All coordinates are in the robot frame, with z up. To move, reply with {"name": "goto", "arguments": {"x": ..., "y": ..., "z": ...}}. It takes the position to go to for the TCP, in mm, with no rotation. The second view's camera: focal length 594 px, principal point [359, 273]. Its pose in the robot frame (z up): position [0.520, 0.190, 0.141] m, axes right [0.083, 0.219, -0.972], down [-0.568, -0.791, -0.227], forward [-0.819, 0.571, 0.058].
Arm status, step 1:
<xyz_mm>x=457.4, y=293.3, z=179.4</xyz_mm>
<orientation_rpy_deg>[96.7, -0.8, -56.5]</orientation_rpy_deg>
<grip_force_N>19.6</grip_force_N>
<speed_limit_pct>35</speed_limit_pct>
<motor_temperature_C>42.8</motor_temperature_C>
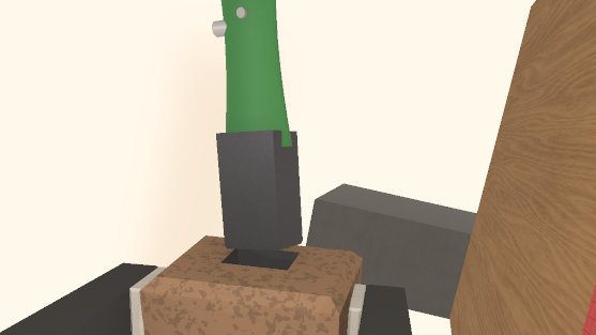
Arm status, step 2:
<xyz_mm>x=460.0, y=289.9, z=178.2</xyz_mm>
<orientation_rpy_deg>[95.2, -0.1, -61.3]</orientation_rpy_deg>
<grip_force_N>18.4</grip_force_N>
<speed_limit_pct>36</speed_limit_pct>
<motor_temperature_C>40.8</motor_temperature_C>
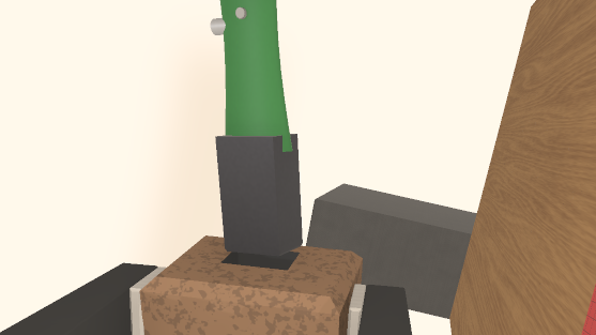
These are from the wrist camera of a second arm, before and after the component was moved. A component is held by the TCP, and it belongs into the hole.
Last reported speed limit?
36%
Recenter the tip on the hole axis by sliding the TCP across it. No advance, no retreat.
{"name": "goto", "arguments": {"x": 461.0, "y": 288.2, "z": 178.3}}
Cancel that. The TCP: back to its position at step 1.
{"name": "goto", "arguments": {"x": 457.4, "y": 293.3, "z": 179.4}}
